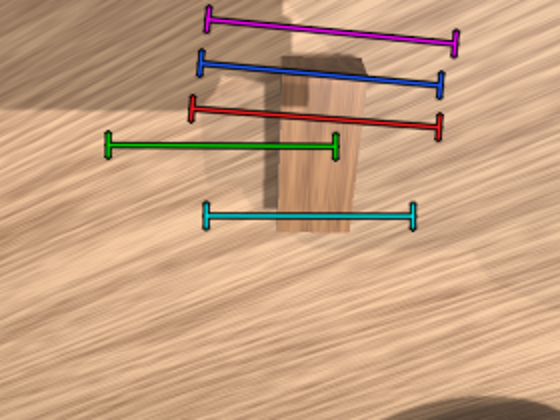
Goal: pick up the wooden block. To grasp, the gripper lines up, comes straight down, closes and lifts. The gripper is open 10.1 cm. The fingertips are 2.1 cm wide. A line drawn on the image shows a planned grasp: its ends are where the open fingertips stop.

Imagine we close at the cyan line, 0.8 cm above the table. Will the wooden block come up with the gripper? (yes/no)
yes
